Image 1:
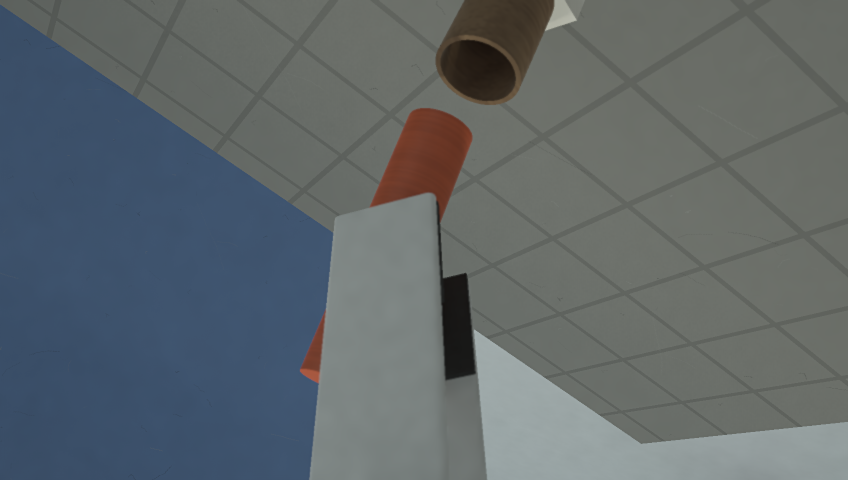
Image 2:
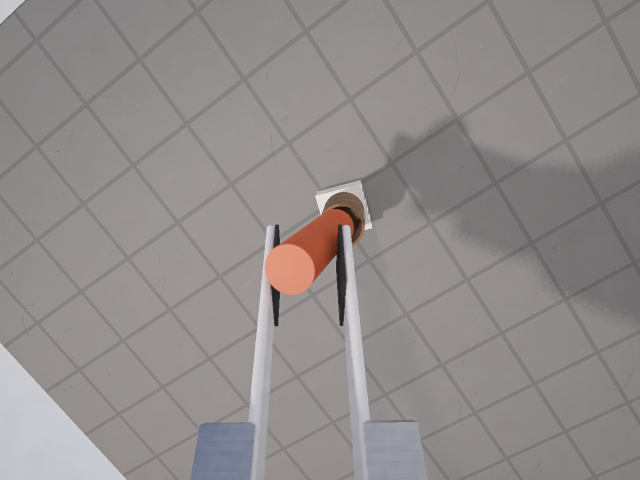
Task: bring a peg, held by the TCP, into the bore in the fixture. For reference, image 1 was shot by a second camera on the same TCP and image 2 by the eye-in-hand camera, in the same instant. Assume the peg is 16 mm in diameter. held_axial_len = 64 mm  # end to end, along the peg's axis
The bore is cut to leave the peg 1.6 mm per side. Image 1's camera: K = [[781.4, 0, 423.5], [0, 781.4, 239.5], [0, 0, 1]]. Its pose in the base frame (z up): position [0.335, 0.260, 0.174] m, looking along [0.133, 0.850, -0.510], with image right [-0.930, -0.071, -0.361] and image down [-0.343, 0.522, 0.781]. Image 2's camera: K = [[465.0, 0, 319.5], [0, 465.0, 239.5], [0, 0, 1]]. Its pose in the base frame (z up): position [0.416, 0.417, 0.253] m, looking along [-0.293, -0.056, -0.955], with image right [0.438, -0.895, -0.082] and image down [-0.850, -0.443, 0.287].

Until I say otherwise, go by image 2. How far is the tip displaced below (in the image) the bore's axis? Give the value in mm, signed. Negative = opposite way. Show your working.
Tip at (335, 227), bore at (341, 226)
Gap along the axis ≈ 17.3 mm
Pushed straight in, it lands at (337, 217)
Its miss has a component of 8.5 px up in the image
Scale that way ≈ 2.06 px/mm
Offset = 8.5 / 2.06 = 4.1 mm
Answer: -4.1

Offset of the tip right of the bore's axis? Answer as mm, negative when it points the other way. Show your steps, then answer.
Tip at (335, 227), bore at (341, 226)
Gap along the axis ≈ 17.3 mm
Pushed straight in, it lands at (337, 217)
Its miss has a component of 4.5 px left
Scale that way ≈ 2.13 px/mm
Offset = 4.5 / 2.13 = 2.1 mm
Answer: -2.1

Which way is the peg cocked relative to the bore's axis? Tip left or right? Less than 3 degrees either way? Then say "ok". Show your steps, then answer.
Tip at (335, 227)
50 mm back along its center line: (302, 257)
If it were straight, that would be at (328, 266)
The difference has a component of 25.7 px left
At about 3.0 px/mm, that's 25.7 / 3.0 = 8.6 mm
Its rear end leans asin(8.6 / 50) = 10° that way, so its tip points right
Answer: right

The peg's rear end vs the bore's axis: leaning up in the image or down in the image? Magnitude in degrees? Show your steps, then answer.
Tip at (335, 227)
50 mm back along its center line: (302, 257)
If it were straight, that would be at (328, 266)
The difference has a component of 7.5 px up in the image
At about 2.85 px/mm, that's 7.5 / 2.85 = 2.6 mm
Its rear end leans asin(2.6 / 50) = 3° that way, so its tip points down in the image
Answer: up, 3 degrees
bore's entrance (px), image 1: (477, 71)
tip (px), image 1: (440, 128)
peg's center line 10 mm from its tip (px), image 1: (425, 164)
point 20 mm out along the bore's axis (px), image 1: (449, 130)
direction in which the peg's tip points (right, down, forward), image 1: [0.34, -0.87, 0.36]
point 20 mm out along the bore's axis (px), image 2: (340, 238)
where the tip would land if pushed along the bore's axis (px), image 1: (465, 78)
